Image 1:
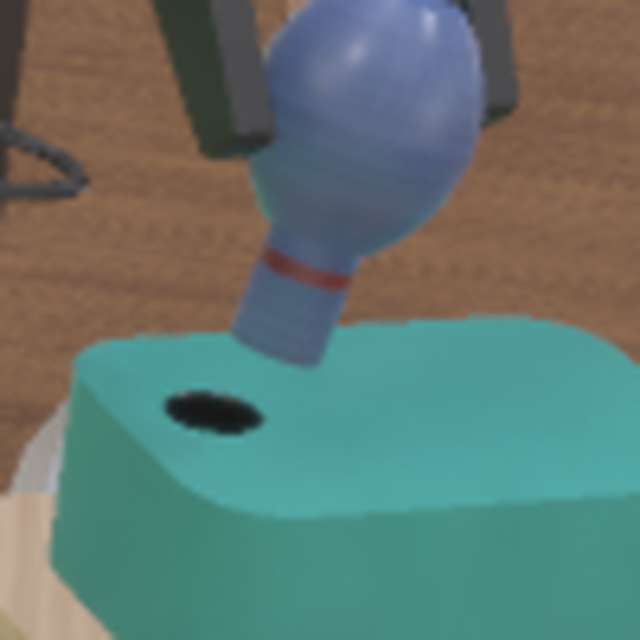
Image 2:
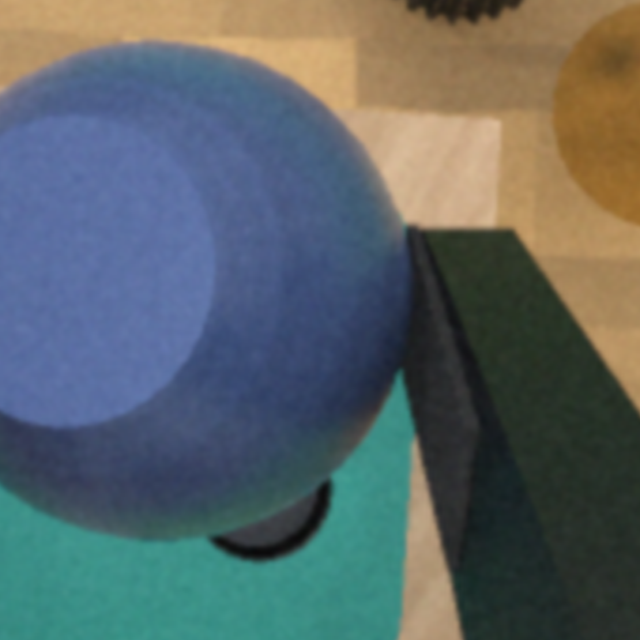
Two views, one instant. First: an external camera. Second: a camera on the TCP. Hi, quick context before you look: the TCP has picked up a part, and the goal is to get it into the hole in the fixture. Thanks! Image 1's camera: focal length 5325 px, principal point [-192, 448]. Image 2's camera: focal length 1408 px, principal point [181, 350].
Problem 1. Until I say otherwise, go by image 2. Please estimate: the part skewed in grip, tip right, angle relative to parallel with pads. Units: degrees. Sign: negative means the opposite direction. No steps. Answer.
17

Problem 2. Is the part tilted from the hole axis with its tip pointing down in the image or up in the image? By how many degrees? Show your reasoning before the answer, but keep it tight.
Tip at [280, 321]
30 mm back along its center line: [144, 289]
If it were straight, that would be at [307, 264]
The difference has a component of 21.5 px down in the image
At about 20.83 px/mm, that's 21.5 / 20.83 = 1.0 mm
Its rear end leans asin(1.0 / 30) = 2° that way, so its tip points up in the image
=> up, 2°

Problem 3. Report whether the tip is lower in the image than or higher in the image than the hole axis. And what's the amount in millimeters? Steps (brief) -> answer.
Tip at [280, 321], hole at [259, 488]
Gap along the axis ≈ 12.9 mm
Pushed straight in, it lands at [273, 335]
Its miss has a component of 152.5 px up in the image
Scale that way ≈ 12.93 px/mm
Offset = 152.5 / 12.93 = 11.8 mm
=> higher, 11.8 mm

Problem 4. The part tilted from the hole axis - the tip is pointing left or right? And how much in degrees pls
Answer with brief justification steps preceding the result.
Tip at [280, 321]
30 mm back along its center line: [144, 289]
If it were straight, that would be at [307, 264]
The difference has a component of 162.9 px left
At about 20.97 px/mm, that's 162.9 / 20.97 = 7.8 mm
Its rear end leans asin(7.8 / 30) = 15° that way, so its tip points right
=> right, 15°
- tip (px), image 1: [274, 349]
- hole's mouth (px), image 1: [212, 412]
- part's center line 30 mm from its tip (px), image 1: [372, 88]
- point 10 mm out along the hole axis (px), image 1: [225, 329]
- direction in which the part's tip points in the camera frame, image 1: [-0.32, 0.91, 0.26]
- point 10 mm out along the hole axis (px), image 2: [262, 492]
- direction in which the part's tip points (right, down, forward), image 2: [0.29, 0.03, 0.96]
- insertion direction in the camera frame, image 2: [0.03, 0.07, 1.00]
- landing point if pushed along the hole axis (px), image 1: [257, 458]

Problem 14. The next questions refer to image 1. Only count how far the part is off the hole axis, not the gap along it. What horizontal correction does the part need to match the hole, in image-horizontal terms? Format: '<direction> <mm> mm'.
left 5.5 mm

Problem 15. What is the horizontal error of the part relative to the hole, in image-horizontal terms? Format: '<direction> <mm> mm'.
right 5.5 mm
